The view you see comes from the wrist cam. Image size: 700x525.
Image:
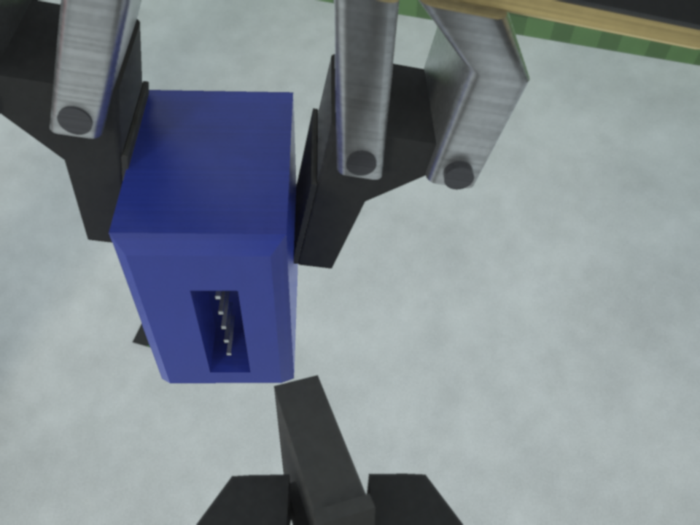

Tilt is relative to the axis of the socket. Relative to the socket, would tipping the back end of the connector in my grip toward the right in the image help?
No

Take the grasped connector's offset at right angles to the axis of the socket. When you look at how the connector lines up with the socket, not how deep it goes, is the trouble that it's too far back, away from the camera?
Yes

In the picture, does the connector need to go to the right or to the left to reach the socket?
It needs to go to the left.

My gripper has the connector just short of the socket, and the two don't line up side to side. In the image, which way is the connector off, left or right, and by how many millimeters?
Right, 13.3 mm

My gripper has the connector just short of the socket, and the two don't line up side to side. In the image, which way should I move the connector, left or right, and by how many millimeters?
Left, 13.3 mm

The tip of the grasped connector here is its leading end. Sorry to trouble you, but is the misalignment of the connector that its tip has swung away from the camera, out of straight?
Yes
